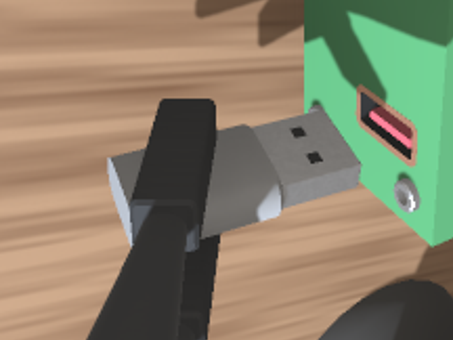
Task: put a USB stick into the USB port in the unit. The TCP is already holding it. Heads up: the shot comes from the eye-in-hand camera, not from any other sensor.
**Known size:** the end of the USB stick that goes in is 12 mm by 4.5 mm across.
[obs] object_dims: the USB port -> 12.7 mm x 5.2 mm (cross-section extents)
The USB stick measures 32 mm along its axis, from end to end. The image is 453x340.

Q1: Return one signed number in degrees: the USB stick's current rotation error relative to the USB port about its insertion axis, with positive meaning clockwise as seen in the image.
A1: 11
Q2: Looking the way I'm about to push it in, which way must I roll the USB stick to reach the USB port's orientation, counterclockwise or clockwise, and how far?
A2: Counterclockwise, 11°.
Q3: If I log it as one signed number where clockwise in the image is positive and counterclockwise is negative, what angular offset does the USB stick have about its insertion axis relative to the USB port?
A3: 11°
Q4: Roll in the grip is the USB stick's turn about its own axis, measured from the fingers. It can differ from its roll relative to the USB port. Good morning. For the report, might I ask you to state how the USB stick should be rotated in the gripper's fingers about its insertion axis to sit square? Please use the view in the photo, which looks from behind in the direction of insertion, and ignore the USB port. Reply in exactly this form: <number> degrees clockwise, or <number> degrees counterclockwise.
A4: 11 degrees counterclockwise
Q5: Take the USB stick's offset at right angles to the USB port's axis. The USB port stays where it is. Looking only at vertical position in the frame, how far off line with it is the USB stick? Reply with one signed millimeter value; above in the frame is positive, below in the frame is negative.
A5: -1 mm
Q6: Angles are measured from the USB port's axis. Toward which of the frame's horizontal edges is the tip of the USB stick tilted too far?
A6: Toward the bottom edge
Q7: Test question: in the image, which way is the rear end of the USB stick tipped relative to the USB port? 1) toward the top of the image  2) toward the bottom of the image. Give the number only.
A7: 1
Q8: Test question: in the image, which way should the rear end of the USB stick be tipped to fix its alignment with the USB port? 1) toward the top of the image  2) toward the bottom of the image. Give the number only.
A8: 2
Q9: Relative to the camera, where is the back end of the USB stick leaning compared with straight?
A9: Away from the camera
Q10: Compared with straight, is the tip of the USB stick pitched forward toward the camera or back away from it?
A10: The tip is pitched forward toward the camera.
